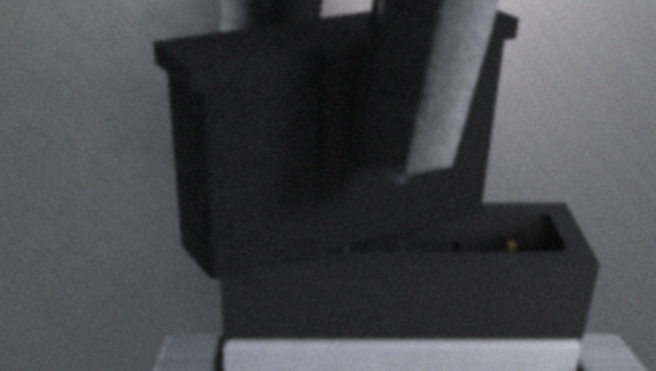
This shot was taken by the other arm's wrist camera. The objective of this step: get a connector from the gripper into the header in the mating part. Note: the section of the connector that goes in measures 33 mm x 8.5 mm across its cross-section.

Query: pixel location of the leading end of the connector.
(336, 228)

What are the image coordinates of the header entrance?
(402, 231)

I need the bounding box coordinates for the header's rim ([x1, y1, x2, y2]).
[244, 212, 569, 252]

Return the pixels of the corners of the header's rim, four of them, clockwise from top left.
(248, 212), (548, 212), (569, 252), (244, 252)

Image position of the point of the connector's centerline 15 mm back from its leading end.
(341, 90)

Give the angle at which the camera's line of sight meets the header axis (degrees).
62.5

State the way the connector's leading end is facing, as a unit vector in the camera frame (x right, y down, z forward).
[0.00, 0.81, 0.59]

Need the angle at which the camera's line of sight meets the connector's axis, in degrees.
62.8

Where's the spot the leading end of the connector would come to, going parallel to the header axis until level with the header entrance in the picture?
(336, 230)

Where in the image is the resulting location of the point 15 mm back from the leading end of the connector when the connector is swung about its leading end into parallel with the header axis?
(341, 91)

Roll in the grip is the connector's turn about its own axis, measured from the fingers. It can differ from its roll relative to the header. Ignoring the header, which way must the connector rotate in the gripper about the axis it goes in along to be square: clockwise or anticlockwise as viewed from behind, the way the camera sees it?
anticlockwise

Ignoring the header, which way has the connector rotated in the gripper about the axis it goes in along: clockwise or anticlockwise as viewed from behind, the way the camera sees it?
clockwise

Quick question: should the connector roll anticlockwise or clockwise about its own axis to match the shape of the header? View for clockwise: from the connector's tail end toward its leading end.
Clockwise

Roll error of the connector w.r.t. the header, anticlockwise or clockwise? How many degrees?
27.2° anticlockwise

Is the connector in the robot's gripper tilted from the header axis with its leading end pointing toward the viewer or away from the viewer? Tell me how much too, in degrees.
0.3° toward
